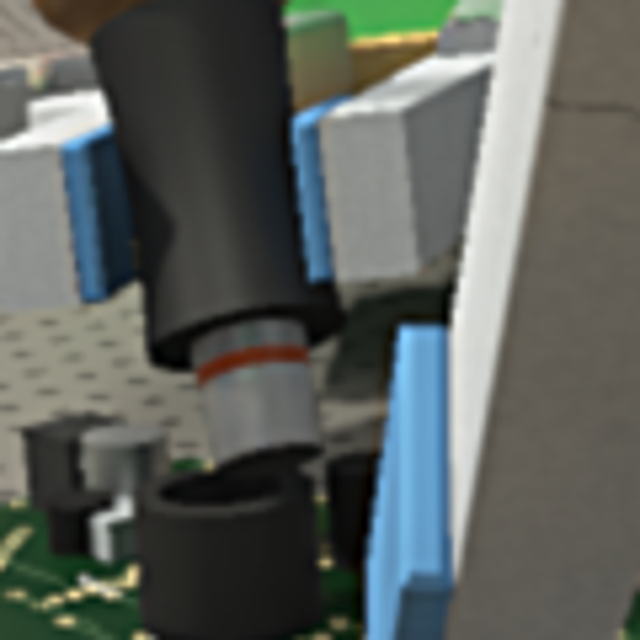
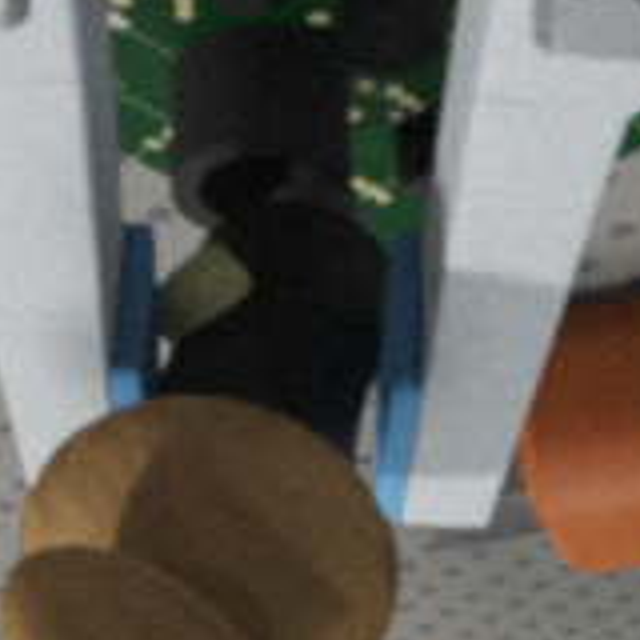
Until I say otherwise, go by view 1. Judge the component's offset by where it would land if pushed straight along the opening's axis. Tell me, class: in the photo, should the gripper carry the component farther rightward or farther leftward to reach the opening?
It should carry it farther leftward.

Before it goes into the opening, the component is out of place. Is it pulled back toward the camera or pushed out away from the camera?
Pulled back

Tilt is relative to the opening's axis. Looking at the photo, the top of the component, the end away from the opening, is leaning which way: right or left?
left

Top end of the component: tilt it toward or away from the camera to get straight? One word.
toward
